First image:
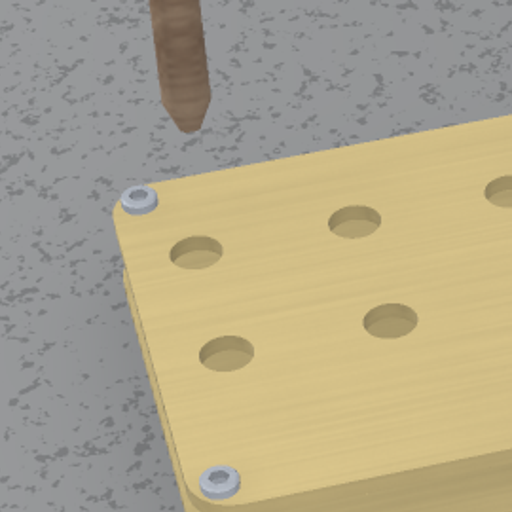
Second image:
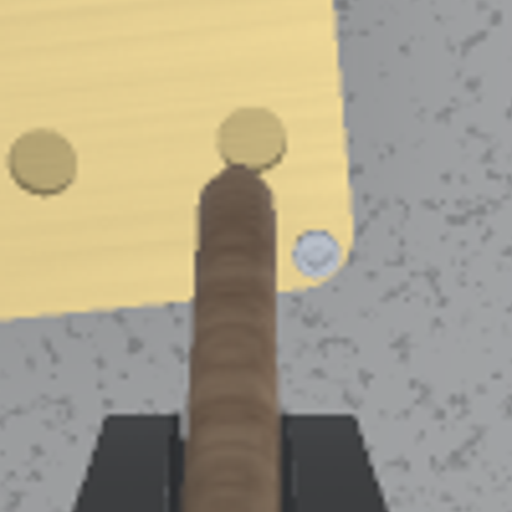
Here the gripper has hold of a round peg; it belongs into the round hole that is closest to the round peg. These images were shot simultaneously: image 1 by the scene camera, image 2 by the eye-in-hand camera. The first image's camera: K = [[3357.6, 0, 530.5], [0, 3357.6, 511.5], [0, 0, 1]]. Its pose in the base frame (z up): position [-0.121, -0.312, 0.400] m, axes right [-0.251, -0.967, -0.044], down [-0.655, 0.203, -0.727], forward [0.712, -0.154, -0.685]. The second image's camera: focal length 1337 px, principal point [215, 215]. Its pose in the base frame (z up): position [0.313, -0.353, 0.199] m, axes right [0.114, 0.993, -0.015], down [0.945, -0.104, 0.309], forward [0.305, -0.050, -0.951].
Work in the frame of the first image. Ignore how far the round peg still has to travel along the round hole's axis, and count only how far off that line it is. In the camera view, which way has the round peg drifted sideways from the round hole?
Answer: To the right
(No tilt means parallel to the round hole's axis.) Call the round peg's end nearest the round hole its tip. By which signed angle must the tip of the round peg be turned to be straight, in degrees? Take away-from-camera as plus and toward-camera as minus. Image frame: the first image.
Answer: +21°
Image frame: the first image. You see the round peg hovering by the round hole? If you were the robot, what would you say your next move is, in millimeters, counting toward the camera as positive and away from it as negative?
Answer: -3.8 mm
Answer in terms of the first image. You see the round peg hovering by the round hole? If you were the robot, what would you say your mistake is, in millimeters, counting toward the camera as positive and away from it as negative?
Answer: +3.8 mm
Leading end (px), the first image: [190, 129]
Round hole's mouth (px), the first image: [196, 252]
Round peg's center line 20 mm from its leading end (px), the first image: [176, 17]
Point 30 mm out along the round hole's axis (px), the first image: [177, 119]
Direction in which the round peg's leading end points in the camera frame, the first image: [0.08, 0.92, 0.37]
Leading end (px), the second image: [237, 175]
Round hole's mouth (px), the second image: [251, 140]
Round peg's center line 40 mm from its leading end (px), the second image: [232, 434]
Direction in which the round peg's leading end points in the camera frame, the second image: [0.02, -0.63, 0.77]
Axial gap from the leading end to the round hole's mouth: 30.4 mm
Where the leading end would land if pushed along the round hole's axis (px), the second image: [237, 114]
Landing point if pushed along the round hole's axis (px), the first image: [209, 264]
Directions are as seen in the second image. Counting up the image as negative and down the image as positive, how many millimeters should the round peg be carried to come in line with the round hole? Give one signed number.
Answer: +3.8 mm
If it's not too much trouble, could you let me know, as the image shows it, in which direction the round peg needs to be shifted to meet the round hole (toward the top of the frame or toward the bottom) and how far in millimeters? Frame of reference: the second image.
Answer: Toward the bottom of the frame, 3.8 mm
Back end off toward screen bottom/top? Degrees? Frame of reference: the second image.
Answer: Toward screen bottom, 21°
